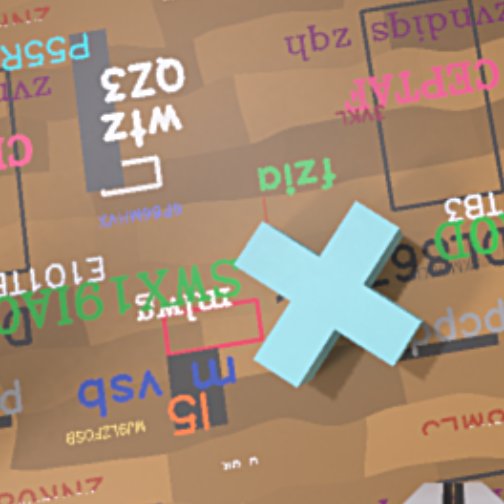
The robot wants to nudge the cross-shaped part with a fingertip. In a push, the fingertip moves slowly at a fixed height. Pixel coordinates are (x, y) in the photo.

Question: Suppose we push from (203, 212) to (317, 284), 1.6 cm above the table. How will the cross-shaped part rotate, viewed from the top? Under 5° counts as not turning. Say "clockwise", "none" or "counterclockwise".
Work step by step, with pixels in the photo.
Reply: In the photo, it goes mostly right.
The center of mass is at (332, 293).
The push's line passes through the center of mass.
Pushing right, through the center of mass, slides it with almost no turn.
Answer: none
